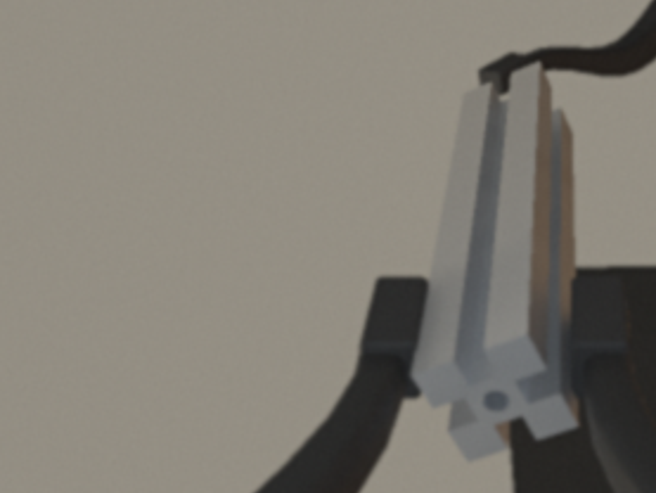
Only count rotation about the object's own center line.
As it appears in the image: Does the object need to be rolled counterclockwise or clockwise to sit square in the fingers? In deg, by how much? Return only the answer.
23° clockwise
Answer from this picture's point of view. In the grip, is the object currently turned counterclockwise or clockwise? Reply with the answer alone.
Counterclockwise
